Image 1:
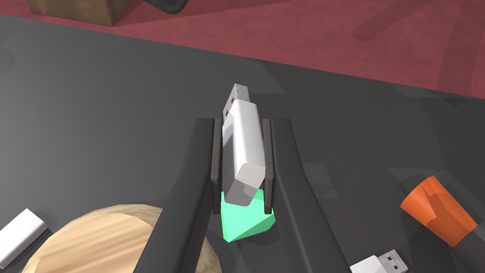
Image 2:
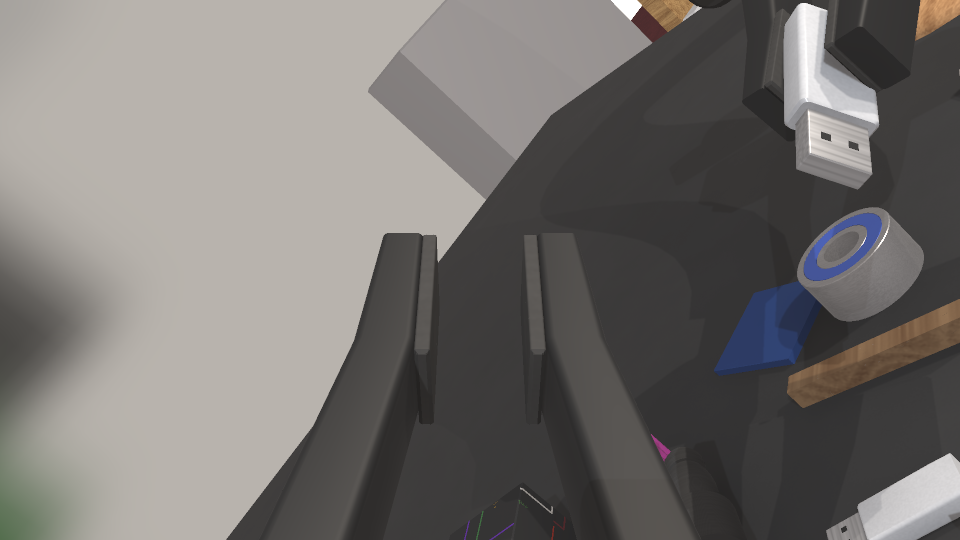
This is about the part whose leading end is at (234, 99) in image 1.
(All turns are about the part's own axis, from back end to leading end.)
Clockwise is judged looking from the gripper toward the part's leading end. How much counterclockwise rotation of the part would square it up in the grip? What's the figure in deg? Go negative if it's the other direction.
21

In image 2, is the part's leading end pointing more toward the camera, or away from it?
toward
